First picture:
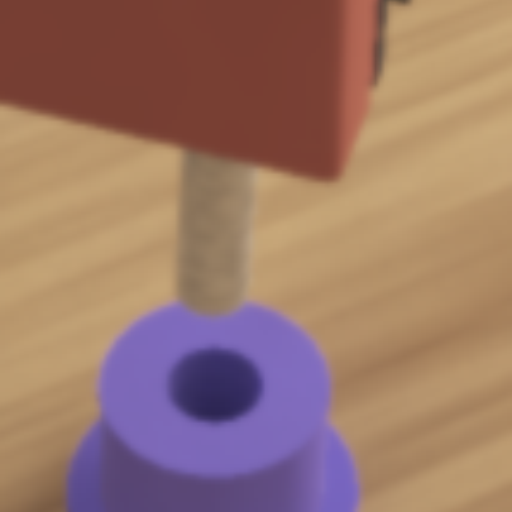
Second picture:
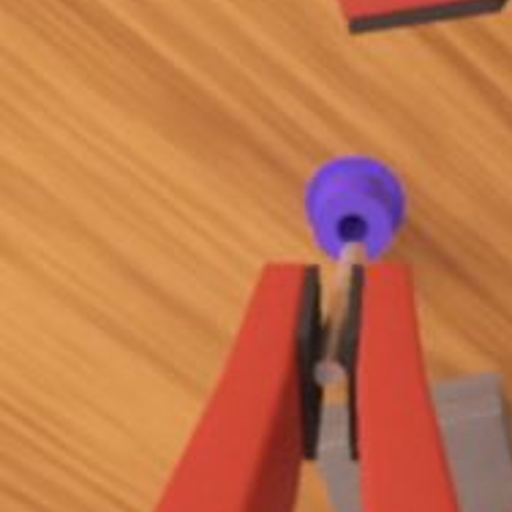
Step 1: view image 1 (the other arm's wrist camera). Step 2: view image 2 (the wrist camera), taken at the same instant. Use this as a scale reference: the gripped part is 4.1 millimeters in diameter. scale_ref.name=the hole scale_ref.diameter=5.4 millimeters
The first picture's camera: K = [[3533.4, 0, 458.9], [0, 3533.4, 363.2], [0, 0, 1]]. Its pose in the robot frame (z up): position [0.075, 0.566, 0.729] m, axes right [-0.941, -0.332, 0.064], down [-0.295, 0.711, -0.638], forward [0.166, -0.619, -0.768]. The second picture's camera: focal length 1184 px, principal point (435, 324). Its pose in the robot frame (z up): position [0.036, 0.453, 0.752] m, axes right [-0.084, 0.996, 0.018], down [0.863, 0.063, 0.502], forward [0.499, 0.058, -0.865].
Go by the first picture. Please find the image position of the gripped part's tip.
(211, 289)
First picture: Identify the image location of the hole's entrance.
(214, 384)
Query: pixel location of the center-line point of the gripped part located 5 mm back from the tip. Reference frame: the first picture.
(215, 224)
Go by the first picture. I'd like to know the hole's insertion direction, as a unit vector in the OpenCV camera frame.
[-0.06, 0.64, 0.77]
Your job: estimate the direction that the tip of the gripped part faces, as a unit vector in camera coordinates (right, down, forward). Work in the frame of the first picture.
[-0.09, 0.67, 0.74]
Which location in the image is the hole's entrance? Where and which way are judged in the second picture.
(352, 229)
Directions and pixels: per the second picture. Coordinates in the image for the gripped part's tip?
(354, 253)
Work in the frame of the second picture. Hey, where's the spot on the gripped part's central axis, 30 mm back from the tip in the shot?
(333, 350)
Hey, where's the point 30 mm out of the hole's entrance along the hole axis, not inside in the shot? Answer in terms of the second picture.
(343, 320)
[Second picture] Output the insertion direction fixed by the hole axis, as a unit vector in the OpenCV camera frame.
[-0.02, -0.50, 0.86]
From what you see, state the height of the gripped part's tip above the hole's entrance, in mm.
8.9 mm
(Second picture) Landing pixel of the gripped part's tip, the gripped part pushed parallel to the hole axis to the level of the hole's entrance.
(356, 229)
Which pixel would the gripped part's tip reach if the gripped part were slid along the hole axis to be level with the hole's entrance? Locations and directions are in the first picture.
(210, 393)
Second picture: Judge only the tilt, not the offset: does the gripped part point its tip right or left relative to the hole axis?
right
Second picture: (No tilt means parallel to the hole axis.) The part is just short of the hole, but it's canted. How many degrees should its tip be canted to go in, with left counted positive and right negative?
+3°
